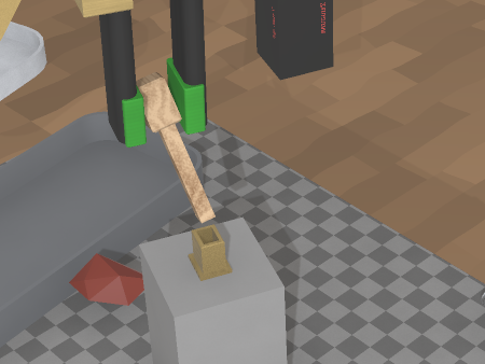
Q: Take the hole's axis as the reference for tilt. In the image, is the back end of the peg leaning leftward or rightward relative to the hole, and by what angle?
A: Leftward, 18°
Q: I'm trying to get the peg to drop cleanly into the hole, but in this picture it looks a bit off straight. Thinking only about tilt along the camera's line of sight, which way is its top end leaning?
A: Away from the camera
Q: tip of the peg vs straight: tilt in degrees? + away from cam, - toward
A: -15°
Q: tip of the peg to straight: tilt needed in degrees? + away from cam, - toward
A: +15°
